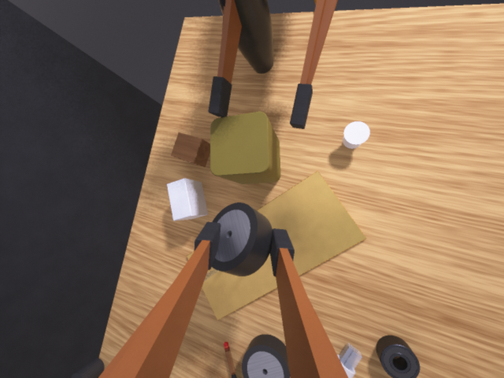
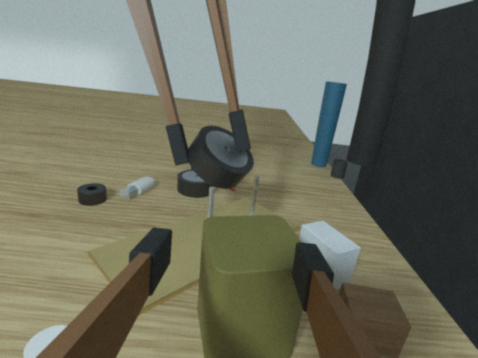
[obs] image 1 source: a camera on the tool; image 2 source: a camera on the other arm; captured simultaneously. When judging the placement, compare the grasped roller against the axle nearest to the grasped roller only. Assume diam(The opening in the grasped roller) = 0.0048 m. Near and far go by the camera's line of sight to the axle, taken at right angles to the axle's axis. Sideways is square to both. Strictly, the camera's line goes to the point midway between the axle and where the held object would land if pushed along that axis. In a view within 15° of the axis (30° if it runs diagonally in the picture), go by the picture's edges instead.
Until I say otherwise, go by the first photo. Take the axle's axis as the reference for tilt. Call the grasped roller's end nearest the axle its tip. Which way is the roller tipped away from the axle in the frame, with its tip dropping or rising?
dropping

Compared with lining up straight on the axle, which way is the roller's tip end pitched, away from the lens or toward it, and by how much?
Toward the lens, 8°

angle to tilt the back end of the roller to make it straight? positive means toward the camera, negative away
+8°

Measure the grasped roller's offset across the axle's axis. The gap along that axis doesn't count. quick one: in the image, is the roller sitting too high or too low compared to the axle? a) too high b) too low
a

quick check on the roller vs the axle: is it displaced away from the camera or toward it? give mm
toward the camera, 4.8 mm

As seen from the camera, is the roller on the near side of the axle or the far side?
near

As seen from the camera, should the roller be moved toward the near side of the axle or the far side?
far
